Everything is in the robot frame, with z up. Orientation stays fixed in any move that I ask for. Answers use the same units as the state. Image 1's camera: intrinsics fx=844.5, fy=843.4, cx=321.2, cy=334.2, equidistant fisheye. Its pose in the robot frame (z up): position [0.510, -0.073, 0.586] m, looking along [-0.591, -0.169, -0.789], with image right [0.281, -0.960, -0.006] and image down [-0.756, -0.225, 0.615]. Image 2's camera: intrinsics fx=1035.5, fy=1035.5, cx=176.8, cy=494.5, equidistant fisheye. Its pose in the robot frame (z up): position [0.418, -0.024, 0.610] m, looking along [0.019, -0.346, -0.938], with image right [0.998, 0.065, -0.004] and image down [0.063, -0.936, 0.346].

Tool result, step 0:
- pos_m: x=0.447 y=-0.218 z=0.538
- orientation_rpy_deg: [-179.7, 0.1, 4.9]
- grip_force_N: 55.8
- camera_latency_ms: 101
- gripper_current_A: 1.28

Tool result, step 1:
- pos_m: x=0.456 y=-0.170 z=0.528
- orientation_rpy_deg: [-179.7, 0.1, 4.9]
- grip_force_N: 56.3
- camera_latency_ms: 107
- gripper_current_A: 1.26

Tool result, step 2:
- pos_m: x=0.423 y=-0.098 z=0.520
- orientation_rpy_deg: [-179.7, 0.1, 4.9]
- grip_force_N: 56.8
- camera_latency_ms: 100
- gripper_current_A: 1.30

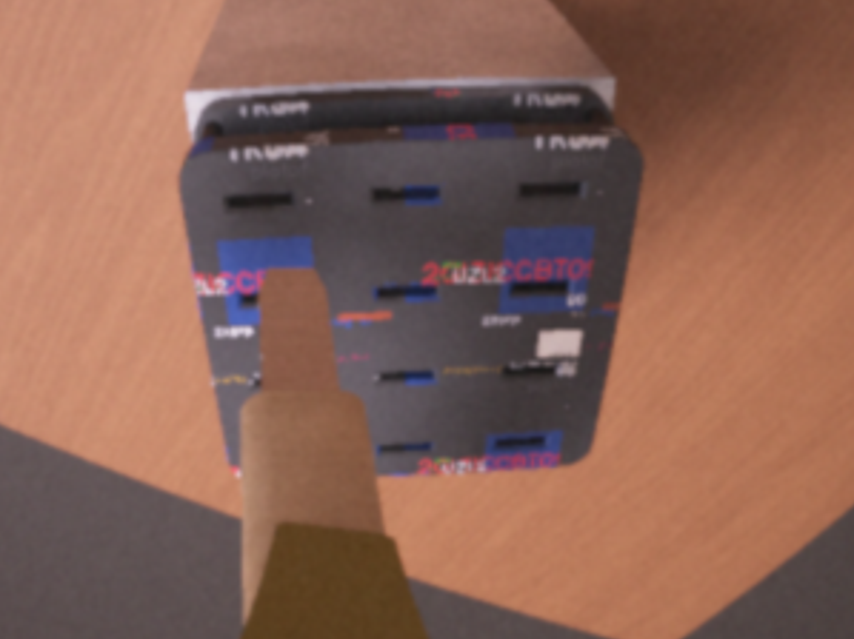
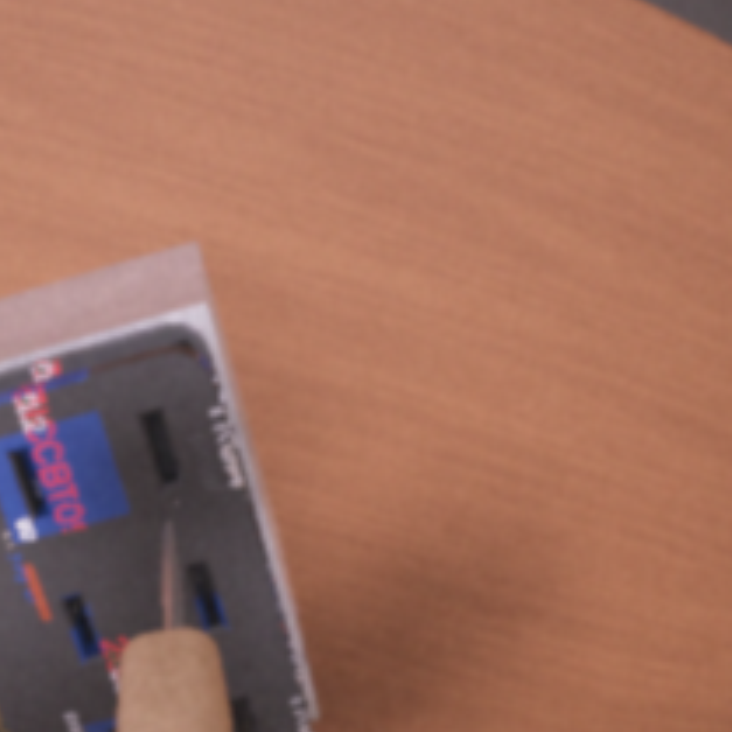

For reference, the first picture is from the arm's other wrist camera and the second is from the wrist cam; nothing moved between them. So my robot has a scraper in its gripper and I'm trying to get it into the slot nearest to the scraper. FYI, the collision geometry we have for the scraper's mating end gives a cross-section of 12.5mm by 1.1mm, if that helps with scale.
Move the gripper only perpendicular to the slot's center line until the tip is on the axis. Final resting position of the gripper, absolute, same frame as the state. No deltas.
x=0.420 y=-0.091 z=0.520

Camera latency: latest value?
100 ms
